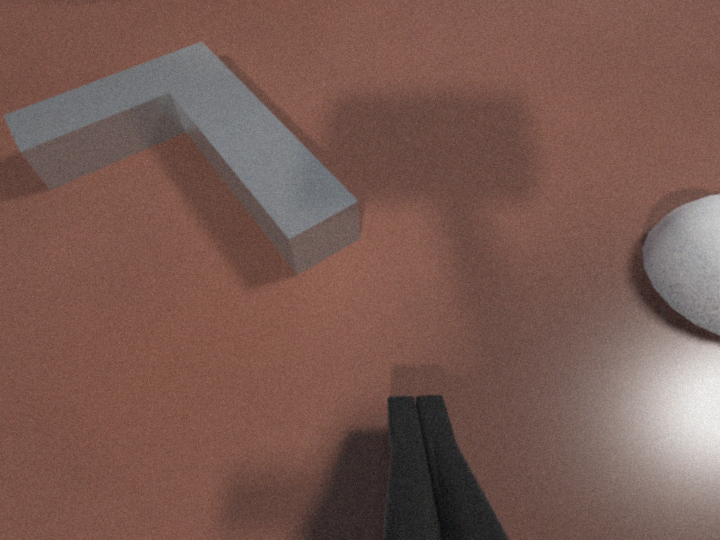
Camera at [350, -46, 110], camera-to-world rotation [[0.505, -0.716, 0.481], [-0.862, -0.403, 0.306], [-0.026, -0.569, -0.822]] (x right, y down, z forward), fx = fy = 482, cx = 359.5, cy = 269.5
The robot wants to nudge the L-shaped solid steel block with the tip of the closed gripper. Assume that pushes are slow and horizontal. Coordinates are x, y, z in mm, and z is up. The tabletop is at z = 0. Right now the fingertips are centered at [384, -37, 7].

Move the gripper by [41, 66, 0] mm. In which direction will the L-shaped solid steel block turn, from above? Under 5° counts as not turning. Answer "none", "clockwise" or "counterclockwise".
counterclockwise

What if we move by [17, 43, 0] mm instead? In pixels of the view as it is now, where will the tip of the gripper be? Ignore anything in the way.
[296, 274]

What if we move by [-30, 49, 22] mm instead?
[100, 380]

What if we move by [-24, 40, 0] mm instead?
[198, 416]

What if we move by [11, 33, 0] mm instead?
[316, 307]

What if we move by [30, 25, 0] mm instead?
[381, 266]

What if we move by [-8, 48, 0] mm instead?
[217, 342]
